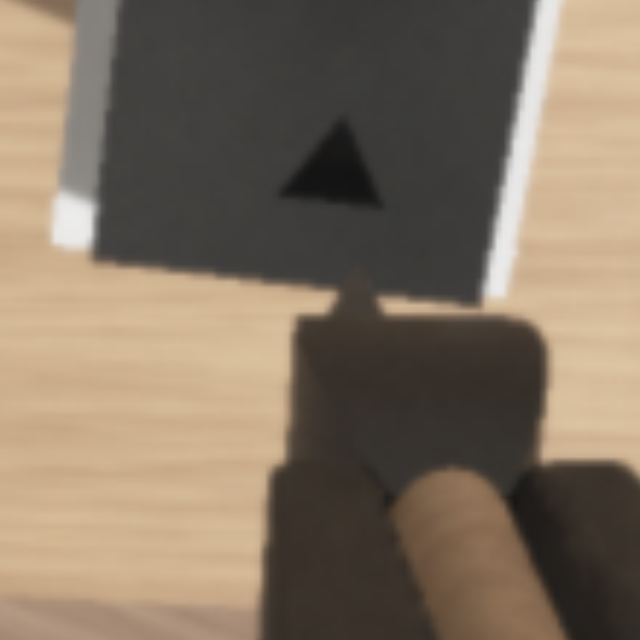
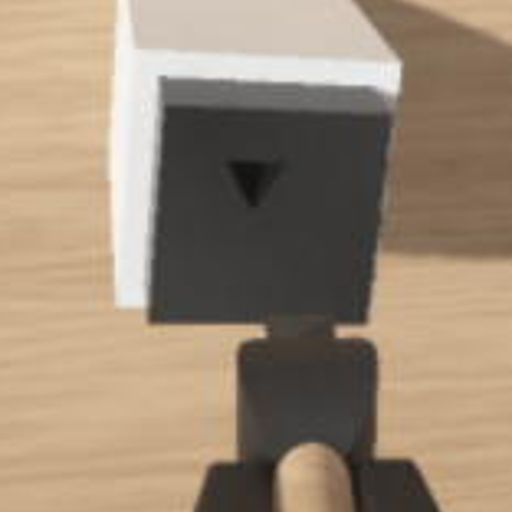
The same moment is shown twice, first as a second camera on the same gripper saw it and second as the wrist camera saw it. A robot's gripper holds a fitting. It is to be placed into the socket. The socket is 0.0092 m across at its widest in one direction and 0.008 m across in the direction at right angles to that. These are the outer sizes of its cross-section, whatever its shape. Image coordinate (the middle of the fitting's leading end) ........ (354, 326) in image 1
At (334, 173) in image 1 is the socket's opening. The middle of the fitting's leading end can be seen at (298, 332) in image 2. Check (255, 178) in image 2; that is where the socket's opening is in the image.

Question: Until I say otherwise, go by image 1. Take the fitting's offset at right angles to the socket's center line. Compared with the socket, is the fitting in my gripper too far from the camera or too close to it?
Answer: It's too close to the camera.
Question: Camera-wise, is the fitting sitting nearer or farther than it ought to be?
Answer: nearer
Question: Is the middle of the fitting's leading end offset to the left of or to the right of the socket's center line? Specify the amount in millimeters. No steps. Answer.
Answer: 0.3 mm right
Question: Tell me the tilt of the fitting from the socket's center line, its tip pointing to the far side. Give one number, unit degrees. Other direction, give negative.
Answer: -1
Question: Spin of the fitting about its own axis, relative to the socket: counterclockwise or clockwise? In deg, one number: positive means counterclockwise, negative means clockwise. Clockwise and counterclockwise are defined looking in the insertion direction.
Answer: +5
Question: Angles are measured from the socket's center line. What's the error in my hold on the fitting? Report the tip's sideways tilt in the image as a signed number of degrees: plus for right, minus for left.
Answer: -6°
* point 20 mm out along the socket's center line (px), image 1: (342, 256)
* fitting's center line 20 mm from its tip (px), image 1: (405, 456)
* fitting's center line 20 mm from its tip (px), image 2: (306, 422)
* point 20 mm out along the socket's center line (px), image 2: (273, 233)
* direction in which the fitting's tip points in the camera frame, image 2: [-0.08, -0.28, 0.96]
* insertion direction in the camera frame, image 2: [-0.19, -0.28, 0.94]
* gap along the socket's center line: 41.6 mm
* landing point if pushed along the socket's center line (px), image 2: (256, 198)
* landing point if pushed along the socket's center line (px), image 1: (334, 136)
